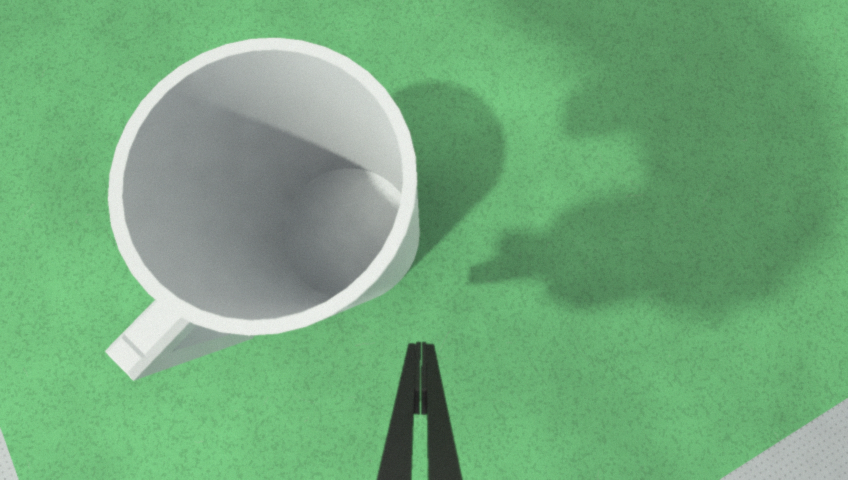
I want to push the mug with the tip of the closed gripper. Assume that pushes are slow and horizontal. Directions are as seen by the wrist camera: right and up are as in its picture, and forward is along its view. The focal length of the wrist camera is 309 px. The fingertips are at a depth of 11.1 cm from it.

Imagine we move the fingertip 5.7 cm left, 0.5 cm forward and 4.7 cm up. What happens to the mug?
It slides, and turns clockwise by about 25° (seen from above).
